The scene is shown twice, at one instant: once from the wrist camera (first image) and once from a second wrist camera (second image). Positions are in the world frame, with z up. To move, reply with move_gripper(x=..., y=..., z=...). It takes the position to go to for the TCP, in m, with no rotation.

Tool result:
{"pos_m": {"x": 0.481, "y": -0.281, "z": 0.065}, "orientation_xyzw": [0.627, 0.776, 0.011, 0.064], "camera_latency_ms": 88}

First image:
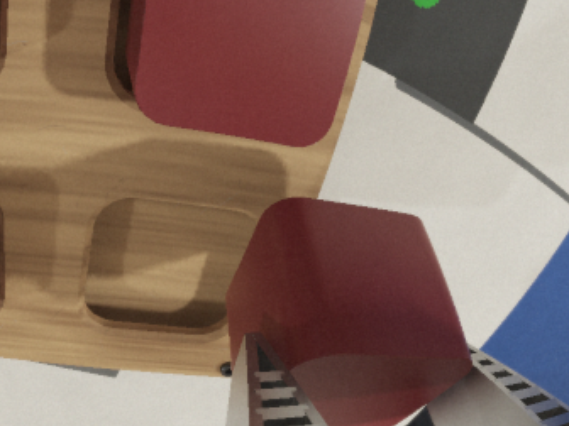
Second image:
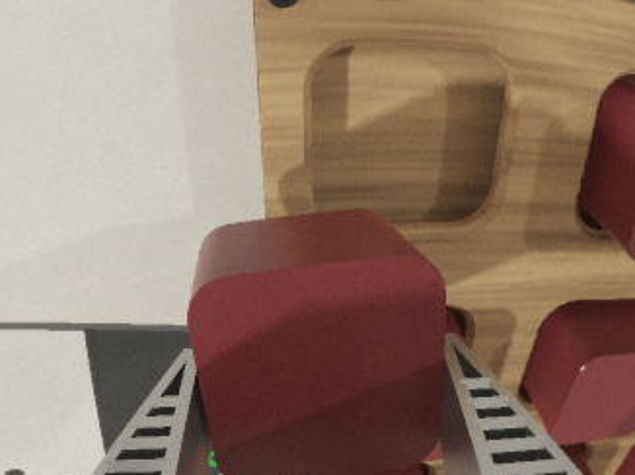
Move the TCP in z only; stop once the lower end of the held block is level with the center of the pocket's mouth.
move_gripper(x=0.481, y=-0.281, z=0.041)
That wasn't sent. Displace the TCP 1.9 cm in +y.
move_gripper(x=0.481, y=-0.262, z=0.065)
